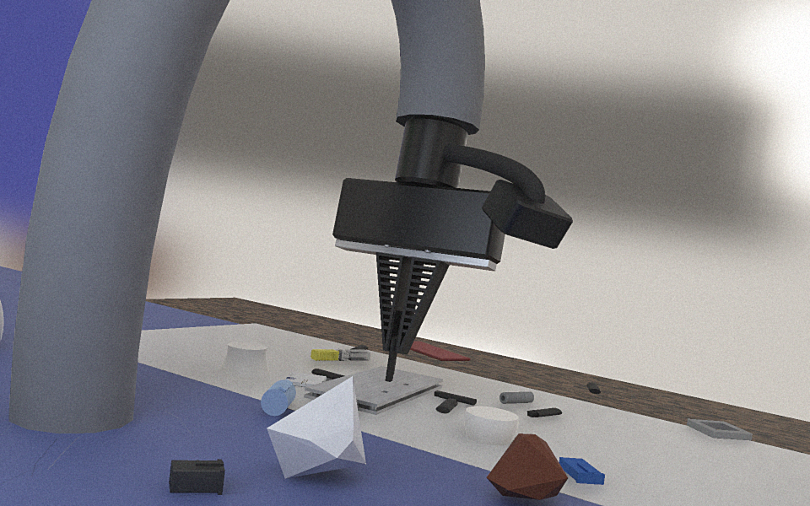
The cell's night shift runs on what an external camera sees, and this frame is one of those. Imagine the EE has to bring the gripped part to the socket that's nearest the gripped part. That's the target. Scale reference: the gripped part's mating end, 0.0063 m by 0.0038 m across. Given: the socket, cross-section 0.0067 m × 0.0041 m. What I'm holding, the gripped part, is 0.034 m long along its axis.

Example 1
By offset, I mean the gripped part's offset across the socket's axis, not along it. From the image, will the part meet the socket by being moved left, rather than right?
Yes
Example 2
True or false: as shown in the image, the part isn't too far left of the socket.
True
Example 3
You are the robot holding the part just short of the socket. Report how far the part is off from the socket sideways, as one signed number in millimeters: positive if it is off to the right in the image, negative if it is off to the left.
+2.0 mm
